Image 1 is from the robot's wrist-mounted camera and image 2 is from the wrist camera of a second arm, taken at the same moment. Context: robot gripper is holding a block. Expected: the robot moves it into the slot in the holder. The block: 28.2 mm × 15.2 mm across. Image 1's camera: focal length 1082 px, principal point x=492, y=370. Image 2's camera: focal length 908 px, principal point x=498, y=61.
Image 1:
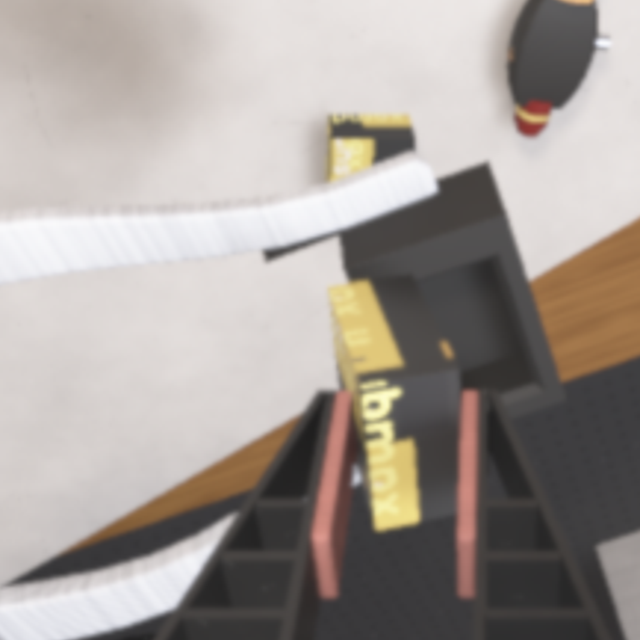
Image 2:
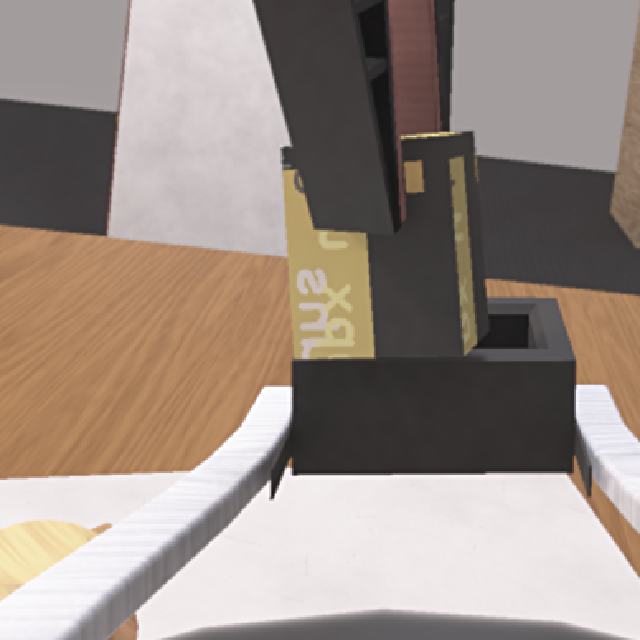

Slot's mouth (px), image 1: x=467, y=344
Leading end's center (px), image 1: x=376, y=348
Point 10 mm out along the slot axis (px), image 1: x=476, y=377
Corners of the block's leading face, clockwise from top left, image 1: x=327, y=286, x=411, y=273, x=420, y=404, x=342, y=418
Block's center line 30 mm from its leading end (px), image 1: x=411, y=439
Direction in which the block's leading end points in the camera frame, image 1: [-0.28, -0.51, 0.82]
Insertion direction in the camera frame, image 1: [-0.17, -0.62, 0.76]
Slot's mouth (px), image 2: x=445, y=324
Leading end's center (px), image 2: x=394, y=344
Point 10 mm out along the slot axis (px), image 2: x=446, y=270
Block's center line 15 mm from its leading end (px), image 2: x=387, y=251
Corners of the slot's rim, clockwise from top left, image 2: x=361, y=306, x=529, y=306, x=538, y=345, x=350, y=345
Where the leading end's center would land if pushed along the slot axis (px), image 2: x=394, y=360
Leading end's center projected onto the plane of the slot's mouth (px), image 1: x=374, y=339
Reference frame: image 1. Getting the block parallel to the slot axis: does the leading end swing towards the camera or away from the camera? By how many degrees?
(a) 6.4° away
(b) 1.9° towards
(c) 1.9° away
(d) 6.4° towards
d
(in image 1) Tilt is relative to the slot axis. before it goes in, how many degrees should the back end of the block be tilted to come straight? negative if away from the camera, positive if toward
-6.4°
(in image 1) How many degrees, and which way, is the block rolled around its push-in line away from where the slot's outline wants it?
16.4° clockwise.
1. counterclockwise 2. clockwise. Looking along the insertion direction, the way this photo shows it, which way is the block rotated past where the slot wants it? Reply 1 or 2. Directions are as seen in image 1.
2
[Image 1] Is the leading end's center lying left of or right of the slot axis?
Left
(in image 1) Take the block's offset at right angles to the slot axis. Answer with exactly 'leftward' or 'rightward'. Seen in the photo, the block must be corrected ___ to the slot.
rightward
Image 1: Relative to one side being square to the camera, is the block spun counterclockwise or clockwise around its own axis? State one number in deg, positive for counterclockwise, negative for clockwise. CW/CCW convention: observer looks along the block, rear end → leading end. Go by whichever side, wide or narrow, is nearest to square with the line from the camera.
-13.7
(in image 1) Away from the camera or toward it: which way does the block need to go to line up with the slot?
away
